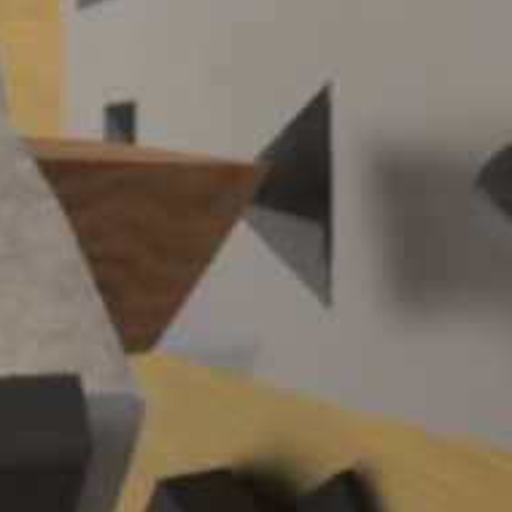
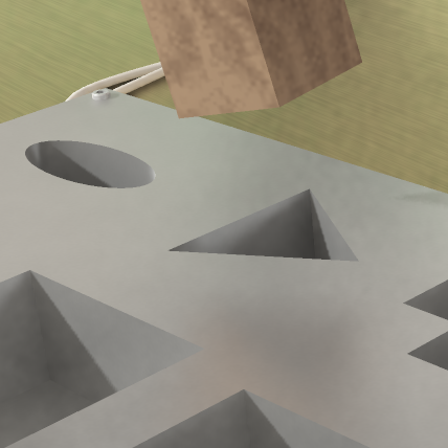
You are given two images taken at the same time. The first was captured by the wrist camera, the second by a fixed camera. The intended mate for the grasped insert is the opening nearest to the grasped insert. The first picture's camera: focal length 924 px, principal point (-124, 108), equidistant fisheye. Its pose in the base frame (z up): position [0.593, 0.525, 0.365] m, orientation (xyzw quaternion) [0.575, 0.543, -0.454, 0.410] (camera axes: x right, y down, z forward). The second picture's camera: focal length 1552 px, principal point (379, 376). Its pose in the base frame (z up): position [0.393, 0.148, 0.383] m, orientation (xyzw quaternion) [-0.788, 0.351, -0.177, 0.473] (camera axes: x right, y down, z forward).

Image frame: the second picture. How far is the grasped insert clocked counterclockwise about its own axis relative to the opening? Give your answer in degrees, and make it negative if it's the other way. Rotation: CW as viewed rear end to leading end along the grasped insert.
-37

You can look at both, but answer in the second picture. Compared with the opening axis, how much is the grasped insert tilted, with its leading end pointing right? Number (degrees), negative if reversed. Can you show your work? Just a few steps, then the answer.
Leading end at (273, 95)
10 mm back along its center line: (259, 49)
If it were straight, that would be at (269, 49)
The difference has a component of 10.0 px left
At about 4.8 px/mm, that's 10.0 / 4.8 = 2.1 mm
Its rear end leans asin(2.1 / 10) = 12° that way, so its leading end points right
So: 12

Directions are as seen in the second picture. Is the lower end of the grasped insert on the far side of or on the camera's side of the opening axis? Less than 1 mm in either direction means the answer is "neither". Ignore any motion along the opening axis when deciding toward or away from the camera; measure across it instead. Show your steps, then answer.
The second picture: leading end at (273, 95), opening at (278, 232)
The first picture: leading end at (168, 219), opening at (290, 195)
Let g be the gap along the axis, d the offset away from the second picture's camera, and s the offset to the right in the second picture
s ≈ 1.6 mm
In the second picture it looks 28.7 mm out along the axis: 0.92 g + 0.4 d = 28.7
In the first picture it looks 21.9 mm out along the axis: 0.76 g - 0.47 d + 0.44 s = 21.9
Solving: g = 29.8 mm, d = 3.1 mm
So: far side

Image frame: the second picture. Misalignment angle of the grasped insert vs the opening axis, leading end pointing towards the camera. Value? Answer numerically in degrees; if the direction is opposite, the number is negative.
13
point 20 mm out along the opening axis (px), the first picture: (208, 198)
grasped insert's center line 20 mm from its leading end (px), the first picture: (89, 222)
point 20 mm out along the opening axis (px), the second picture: (270, 145)
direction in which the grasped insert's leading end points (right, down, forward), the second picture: [0.28, 0.92, 0.29]
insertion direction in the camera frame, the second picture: [0.05, 0.87, 0.49]
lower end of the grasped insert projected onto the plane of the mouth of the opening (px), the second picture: (285, 225)
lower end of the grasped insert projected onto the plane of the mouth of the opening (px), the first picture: (295, 213)

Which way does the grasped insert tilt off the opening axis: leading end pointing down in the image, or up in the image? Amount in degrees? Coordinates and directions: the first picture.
0 deg

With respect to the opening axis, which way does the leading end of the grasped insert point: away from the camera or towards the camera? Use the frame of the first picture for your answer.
away

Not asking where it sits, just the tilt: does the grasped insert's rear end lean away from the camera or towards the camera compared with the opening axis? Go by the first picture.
towards
